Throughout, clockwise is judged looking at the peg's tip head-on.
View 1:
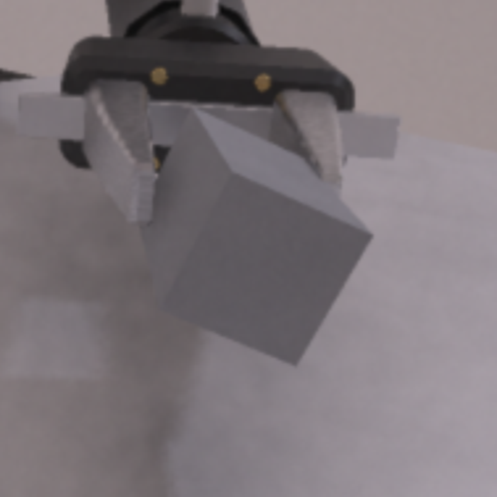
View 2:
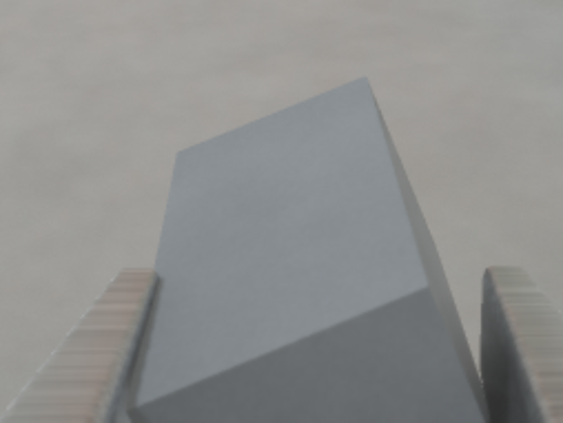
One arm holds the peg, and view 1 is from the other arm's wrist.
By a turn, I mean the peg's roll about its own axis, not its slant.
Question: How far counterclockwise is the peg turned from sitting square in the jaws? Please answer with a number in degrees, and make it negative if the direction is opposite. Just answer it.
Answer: -21.8
